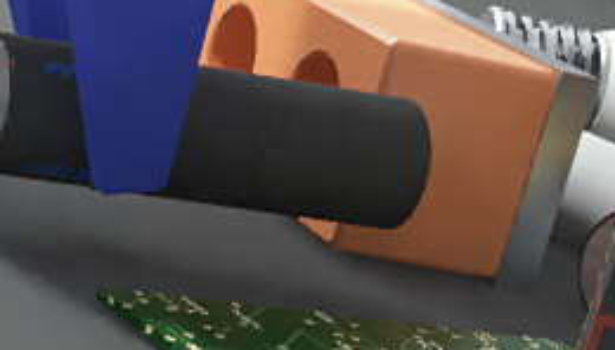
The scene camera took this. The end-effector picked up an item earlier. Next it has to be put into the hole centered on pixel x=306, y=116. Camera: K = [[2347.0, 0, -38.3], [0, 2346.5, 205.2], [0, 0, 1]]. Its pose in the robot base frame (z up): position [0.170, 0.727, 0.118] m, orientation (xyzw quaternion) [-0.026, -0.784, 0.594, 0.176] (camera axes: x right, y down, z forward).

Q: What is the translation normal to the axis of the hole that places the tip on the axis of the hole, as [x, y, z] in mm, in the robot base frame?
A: [0.0, -39.8, -2.5]
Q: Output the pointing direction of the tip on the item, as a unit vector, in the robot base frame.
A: [-1.00, -0.04, 0.03]
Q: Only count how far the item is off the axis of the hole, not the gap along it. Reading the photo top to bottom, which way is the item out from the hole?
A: Toward the bottom
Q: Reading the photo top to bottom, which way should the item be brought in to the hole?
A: Toward the top
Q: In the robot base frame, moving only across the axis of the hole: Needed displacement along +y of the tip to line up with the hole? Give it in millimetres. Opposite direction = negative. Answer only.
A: -39.8
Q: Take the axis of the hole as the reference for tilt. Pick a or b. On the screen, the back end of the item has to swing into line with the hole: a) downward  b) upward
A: b
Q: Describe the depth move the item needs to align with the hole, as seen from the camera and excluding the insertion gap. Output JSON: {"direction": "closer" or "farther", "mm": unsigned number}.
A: {"direction": "farther", "mm": 39.5}
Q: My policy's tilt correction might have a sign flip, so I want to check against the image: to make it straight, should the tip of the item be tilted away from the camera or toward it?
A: The tip should be tilted toward the camera.
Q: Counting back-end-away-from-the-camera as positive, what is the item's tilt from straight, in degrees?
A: -1.7 degrees
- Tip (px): (397, 164)
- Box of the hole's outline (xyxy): [277, 53, 338, 179]
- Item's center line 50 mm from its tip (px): (108, 120)
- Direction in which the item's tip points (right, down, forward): [0.93, 0.13, 0.33]
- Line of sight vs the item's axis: 60.3°
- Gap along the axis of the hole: 1.8 mm
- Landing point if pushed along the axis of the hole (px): (407, 166)
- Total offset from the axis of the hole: 39.8 mm
